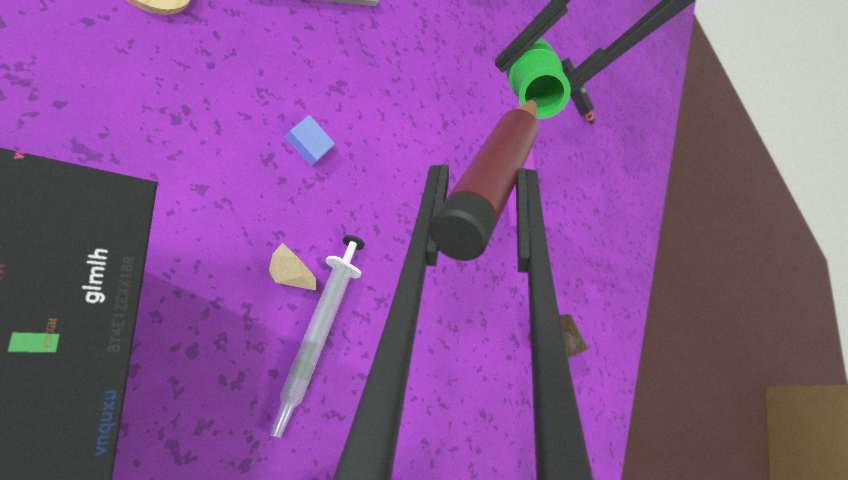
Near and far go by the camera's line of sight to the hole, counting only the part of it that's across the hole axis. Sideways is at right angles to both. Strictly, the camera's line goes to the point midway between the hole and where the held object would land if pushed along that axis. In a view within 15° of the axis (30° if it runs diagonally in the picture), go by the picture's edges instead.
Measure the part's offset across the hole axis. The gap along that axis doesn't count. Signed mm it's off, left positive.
4.3 mm
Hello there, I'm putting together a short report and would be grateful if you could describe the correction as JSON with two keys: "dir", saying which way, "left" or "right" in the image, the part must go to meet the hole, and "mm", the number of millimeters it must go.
{"dir": "right", "mm": 4.3}
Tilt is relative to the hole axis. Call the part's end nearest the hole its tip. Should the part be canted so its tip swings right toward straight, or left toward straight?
Left
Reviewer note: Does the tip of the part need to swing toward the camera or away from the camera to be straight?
The tip needs to swing 11° toward the camera.
